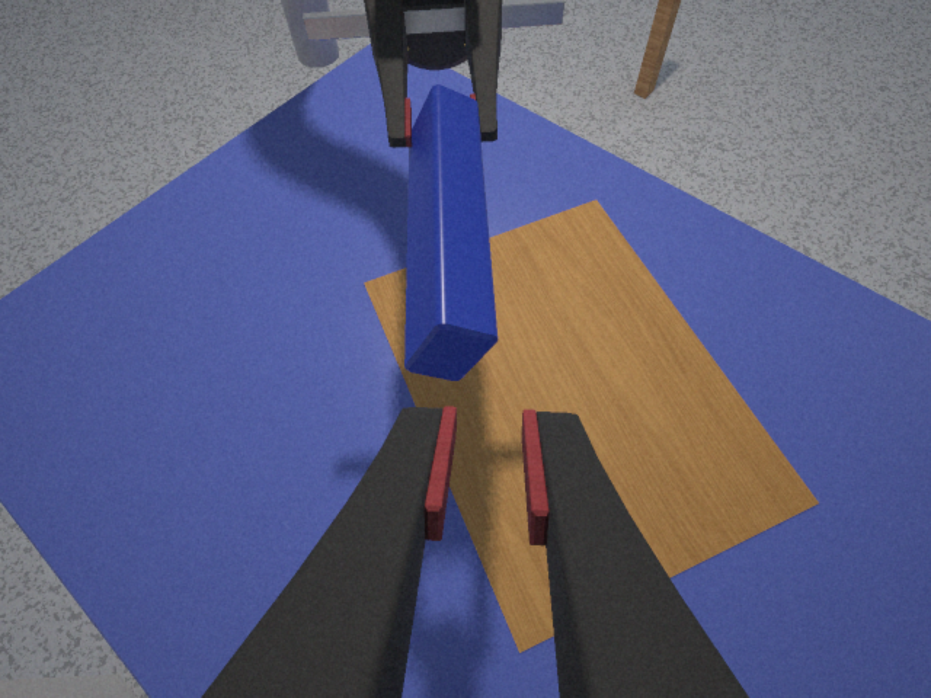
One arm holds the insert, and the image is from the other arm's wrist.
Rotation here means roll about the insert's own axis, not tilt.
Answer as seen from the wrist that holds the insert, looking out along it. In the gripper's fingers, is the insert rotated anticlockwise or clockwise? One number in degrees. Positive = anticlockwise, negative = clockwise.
28
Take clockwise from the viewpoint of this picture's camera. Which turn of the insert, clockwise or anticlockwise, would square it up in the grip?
Anticlockwise
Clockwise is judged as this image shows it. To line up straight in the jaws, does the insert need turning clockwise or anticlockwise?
Anticlockwise
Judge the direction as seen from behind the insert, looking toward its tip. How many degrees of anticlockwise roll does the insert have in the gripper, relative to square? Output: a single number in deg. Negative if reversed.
28
